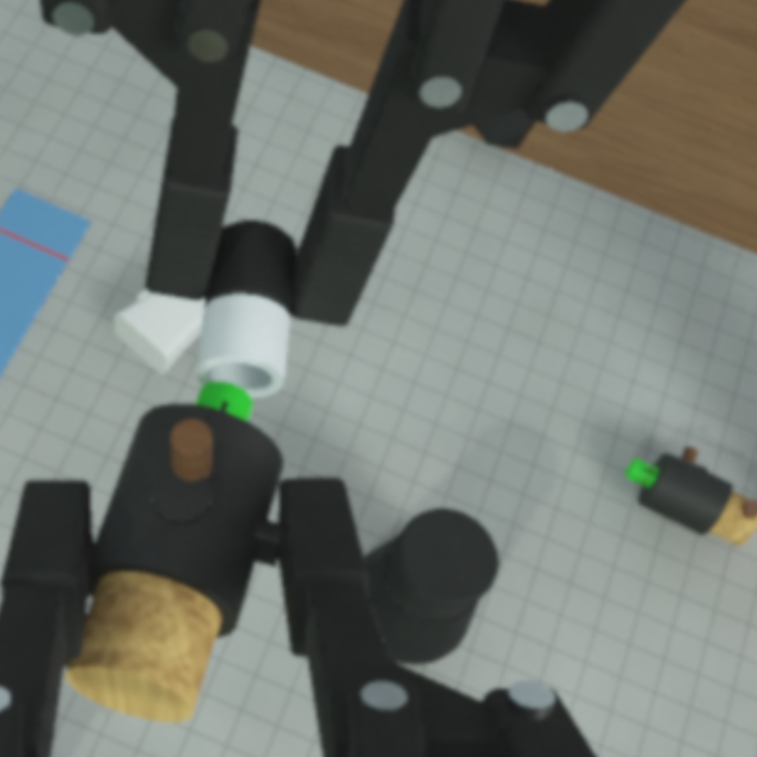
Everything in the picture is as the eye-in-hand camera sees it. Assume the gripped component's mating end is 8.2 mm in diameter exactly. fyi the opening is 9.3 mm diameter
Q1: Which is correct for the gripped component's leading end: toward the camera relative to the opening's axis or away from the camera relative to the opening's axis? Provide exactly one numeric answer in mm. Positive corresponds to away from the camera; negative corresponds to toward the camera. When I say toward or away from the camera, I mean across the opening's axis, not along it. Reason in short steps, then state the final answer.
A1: Tip at [226, 396], opening at [239, 377]
Gap along the axis ≈ 3.2 mm
Pushed straight in, it lands at [229, 377]
Its miss has a component of 0.4 px away from the camera
Scale that way ≈ 3.07 px/mm
Offset = 0.4 / 3.07 = 0.1 mm
So: +0.1

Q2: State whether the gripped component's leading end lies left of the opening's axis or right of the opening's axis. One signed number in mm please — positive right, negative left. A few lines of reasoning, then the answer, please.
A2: Tip at [226, 396], opening at [239, 377]
Gap along the axis ≈ 3.2 mm
Pushed straight in, it lands at [229, 377]
Its miss has a component of 10.5 px left
Scale that way ≈ 6.72 px/mm
Offset = 10.5 / 6.72 = 1.6 mm
So: -1.6

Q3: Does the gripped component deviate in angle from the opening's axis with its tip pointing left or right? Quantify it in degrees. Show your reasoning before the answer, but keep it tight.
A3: Tip at [226, 396]
30 mm back along its center line: [169, 573]
If it were straight, that would be at [204, 589]
The difference has a component of 36.7 px left
At about 7.23 px/mm, that's 36.7 / 7.23 = 5.1 mm
Its back end leans asin(5.1 / 30) = 10° that way, so its tip points right
So: Right, 10°

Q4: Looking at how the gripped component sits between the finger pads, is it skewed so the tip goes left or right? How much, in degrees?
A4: Right, 17°

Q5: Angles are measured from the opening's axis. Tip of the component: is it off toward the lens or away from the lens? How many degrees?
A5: Away from the lens, 7°

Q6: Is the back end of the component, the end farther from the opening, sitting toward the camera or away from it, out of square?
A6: Toward the camera

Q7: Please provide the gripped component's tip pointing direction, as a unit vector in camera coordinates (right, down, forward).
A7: [0.27, -0.86, 0.44]
